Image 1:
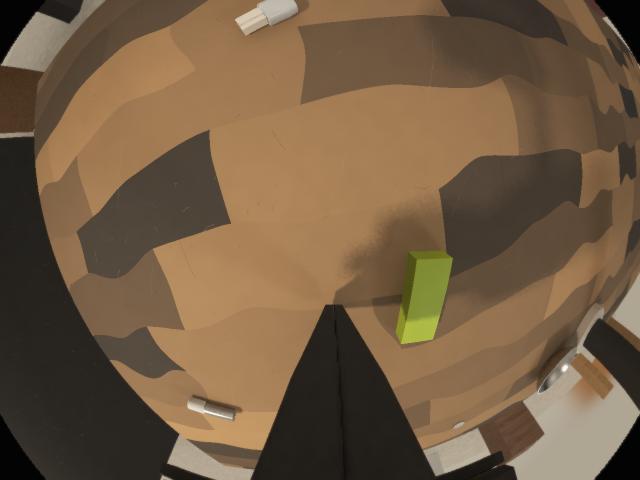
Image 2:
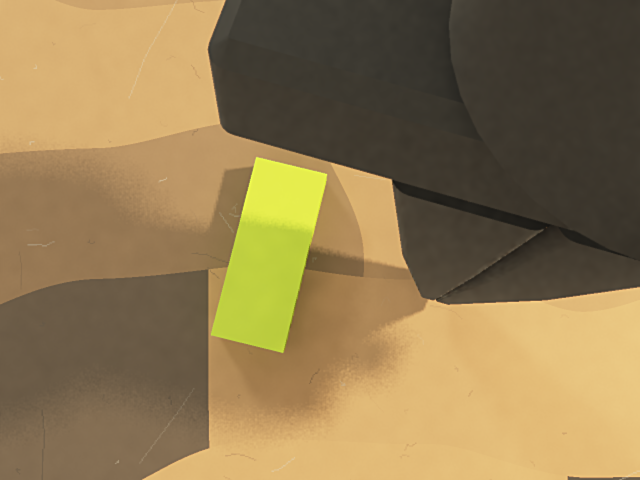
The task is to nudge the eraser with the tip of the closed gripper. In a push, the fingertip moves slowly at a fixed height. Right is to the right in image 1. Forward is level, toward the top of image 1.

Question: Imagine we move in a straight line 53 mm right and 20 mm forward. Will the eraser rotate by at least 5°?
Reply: Yes.
